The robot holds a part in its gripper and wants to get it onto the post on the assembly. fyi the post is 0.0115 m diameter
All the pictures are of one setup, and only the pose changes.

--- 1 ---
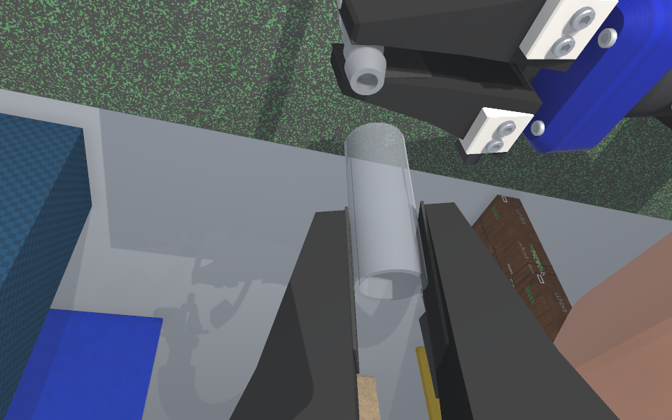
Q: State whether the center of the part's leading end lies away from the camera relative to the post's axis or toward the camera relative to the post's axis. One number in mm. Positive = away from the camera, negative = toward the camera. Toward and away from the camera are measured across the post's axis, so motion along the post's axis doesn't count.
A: 0
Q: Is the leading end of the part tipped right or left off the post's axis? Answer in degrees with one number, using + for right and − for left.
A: 0

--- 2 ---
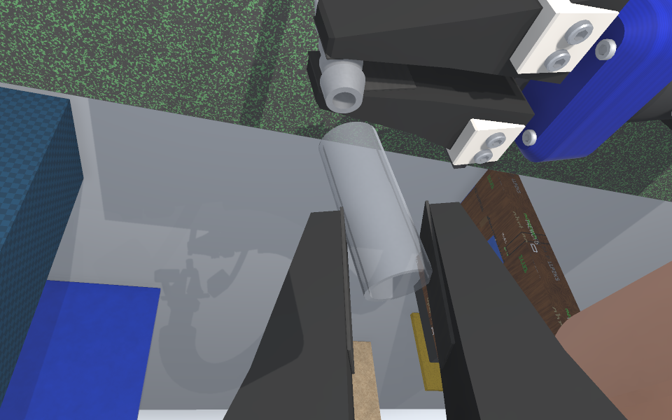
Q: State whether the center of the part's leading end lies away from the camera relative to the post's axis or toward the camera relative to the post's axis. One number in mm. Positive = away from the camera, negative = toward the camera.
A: 2
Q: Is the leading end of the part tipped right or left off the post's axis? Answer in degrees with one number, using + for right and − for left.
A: -12

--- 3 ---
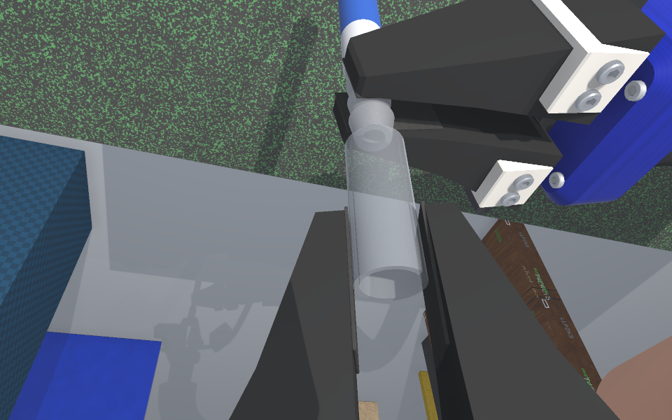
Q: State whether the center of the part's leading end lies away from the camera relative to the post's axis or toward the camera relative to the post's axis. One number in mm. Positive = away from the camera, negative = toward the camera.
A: 0
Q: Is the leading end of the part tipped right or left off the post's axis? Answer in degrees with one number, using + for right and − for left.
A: 0

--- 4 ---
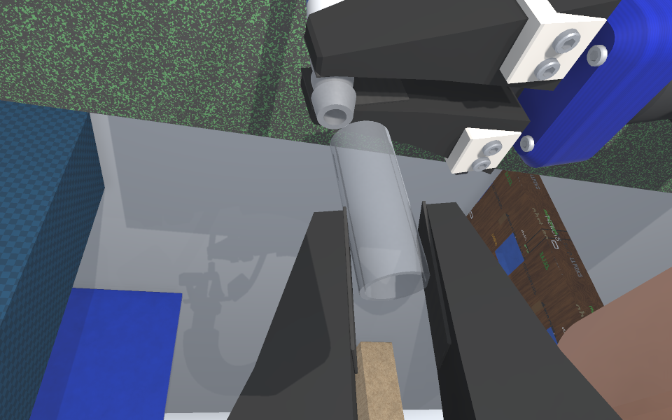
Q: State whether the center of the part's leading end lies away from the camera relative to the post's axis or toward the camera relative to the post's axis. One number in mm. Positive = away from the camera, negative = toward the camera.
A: -1
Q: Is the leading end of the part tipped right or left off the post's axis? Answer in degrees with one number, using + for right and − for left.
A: -6

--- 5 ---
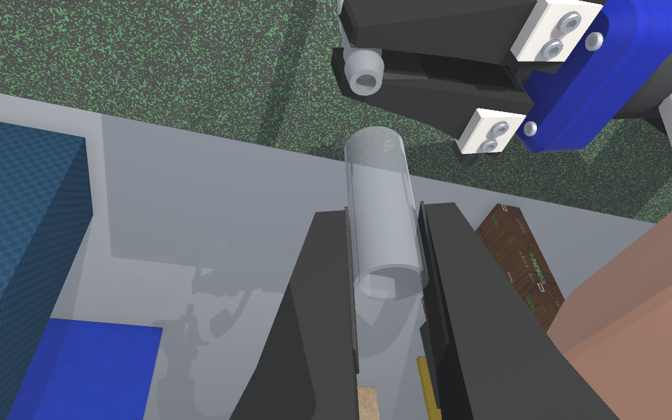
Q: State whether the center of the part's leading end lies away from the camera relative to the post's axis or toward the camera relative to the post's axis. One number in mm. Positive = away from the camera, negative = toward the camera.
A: -2
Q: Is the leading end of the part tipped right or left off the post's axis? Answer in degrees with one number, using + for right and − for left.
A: 0

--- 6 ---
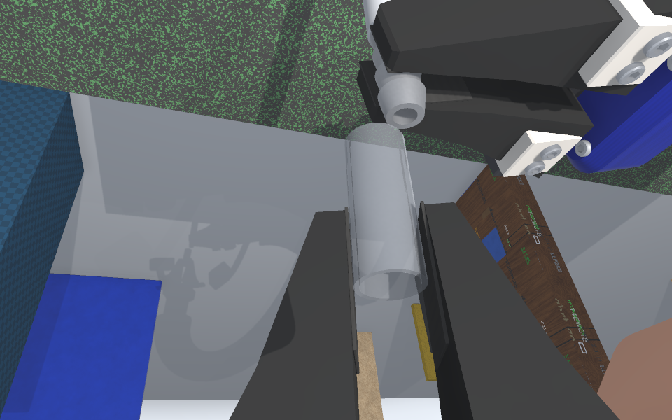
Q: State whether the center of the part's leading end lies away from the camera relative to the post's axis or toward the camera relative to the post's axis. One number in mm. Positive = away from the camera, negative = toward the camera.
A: 4

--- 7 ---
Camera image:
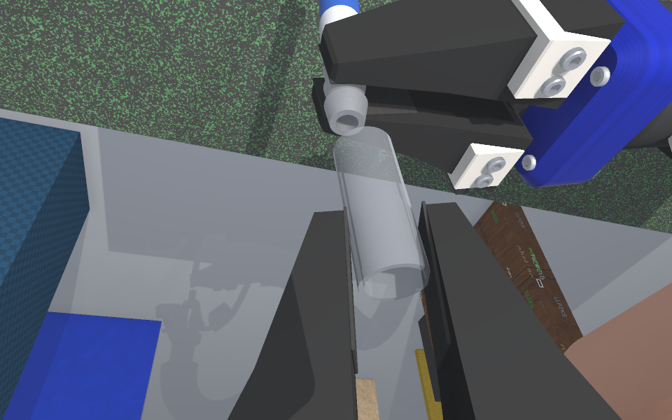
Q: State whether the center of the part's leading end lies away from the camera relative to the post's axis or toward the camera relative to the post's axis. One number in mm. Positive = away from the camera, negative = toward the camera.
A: 0
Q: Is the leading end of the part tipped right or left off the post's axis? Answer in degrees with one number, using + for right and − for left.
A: -6

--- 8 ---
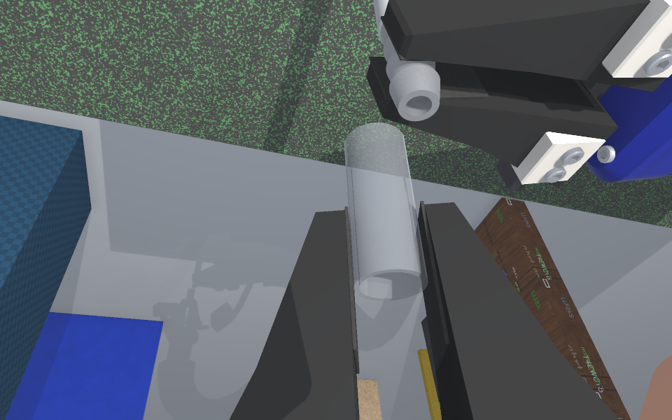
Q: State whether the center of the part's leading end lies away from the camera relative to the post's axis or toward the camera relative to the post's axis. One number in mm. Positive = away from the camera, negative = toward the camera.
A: 9
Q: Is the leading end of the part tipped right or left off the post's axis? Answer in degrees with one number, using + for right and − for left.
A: 0
